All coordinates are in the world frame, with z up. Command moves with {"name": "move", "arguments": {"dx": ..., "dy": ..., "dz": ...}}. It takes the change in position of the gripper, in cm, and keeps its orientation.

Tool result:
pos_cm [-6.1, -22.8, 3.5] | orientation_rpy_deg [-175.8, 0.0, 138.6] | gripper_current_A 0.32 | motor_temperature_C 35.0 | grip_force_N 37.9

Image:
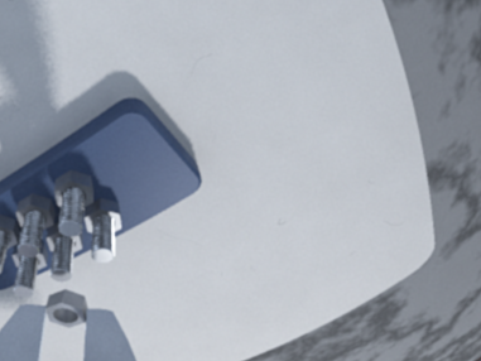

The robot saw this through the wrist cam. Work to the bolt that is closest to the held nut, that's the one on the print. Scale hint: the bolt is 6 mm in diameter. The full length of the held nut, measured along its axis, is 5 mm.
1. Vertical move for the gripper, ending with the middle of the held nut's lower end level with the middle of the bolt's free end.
{"name": "move", "arguments": {"dx": 0.0, "dy": 0.0, "dz": -0.7}}
